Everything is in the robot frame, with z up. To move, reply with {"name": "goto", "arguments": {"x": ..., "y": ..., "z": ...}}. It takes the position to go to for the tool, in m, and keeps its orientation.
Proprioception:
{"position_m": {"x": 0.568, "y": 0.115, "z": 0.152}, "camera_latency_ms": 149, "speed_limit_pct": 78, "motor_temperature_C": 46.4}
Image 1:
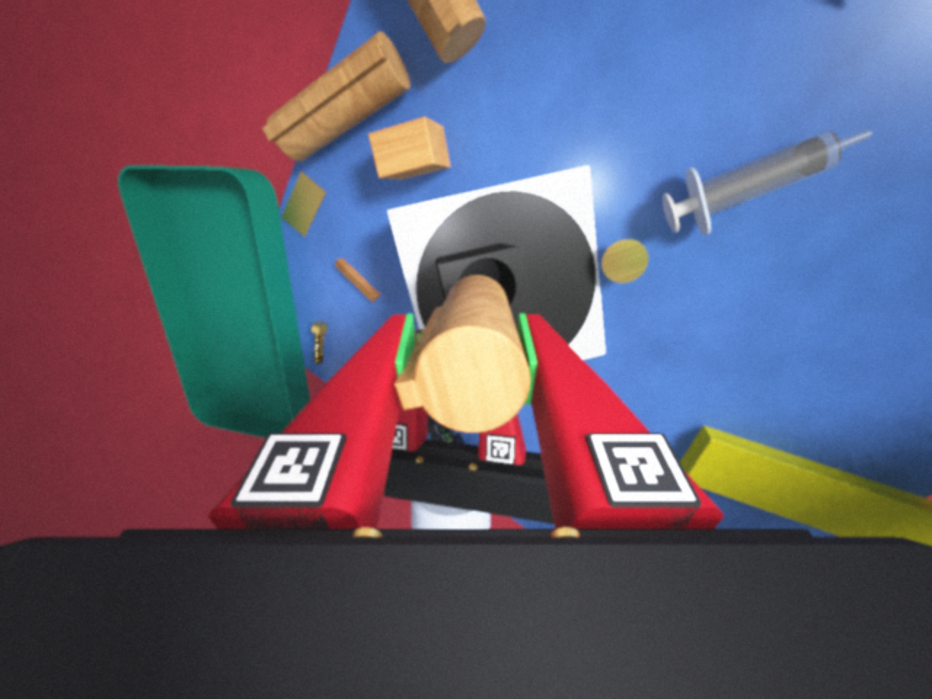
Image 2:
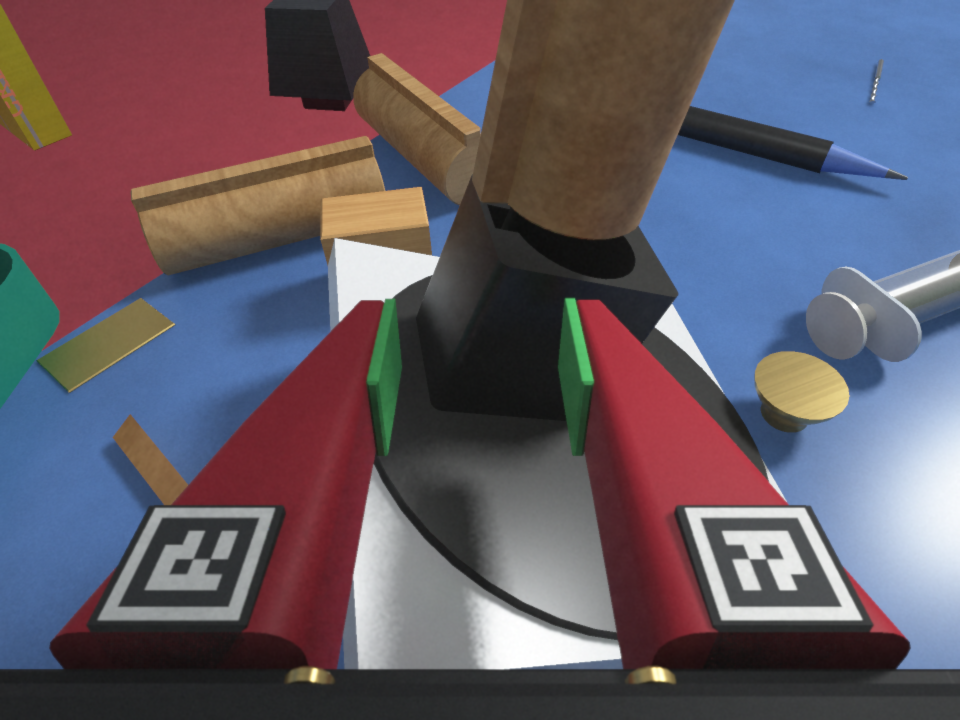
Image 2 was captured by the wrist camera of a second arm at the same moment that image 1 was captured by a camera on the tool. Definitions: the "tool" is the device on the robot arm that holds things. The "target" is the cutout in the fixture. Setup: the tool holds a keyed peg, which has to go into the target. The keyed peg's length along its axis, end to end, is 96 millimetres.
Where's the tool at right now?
{"x": 0.568, "y": 0.115, "z": 0.152}
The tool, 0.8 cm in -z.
{"name": "goto", "arguments": {"x": 0.568, "y": 0.115, "z": 0.144}}
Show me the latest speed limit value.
78%
